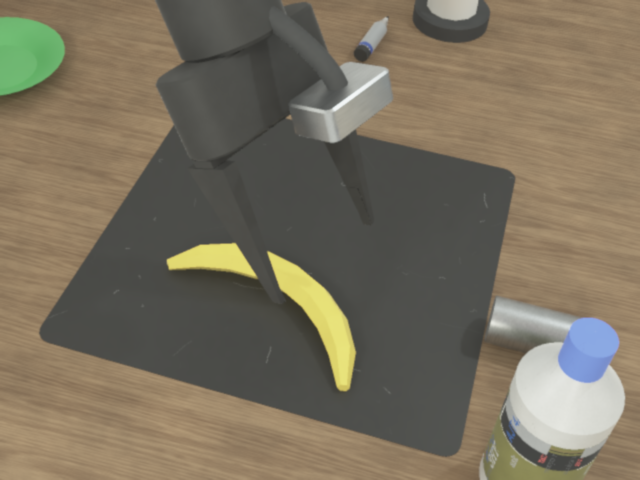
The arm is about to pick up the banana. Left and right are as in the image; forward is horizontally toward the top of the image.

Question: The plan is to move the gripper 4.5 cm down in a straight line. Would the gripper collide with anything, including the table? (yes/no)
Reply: no
